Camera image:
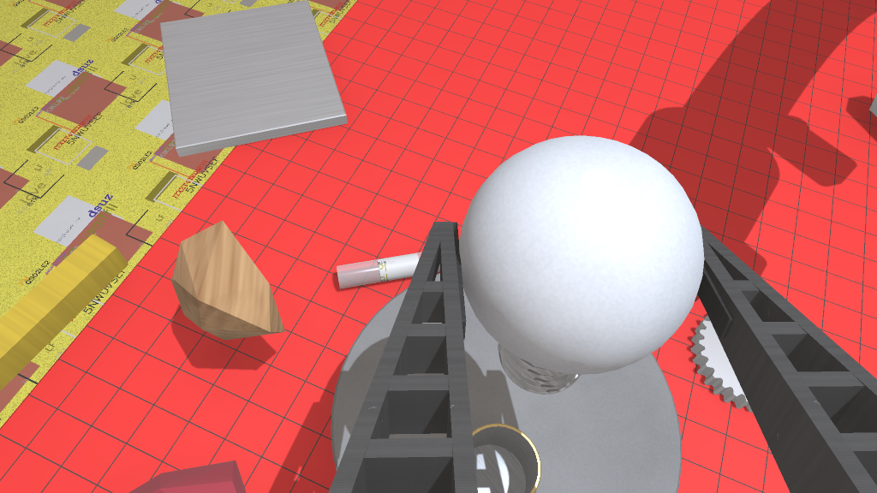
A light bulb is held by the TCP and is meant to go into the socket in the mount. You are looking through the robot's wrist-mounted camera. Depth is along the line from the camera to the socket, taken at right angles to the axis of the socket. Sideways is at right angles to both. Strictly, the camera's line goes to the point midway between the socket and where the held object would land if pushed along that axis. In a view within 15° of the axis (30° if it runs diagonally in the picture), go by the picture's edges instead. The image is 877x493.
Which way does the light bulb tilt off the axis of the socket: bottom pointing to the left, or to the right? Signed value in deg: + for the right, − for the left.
2

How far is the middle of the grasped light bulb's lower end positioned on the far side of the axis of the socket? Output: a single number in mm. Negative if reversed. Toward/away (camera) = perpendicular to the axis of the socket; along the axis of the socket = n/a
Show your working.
Bottom at [541, 353], socket at [499, 465]
Gap along the axis ≈ 57.0 mm
Pushed straight in, it lands at [512, 412]
Its miss has a component of 51.4 px further from the camera
Scale that way ≈ 2.69 px/mm
Offset = 51.4 / 2.69 = 19.1 mm
=> 19.1

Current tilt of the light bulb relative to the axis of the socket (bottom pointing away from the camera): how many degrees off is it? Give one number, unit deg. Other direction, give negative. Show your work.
If it were straight, the light bulb would be seen about 25° from end-on
It's seen about 23° from end-on
Its upper end leans 25 - 23 = 2° nearer to the camera, so its bottom points further from the camera
=> 2

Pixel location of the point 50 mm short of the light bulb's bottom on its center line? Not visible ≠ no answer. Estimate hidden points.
[570, 269]

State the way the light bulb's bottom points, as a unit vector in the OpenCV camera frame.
[0.01, 0.52, 0.85]

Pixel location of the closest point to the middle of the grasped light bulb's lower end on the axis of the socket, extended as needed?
[526, 417]
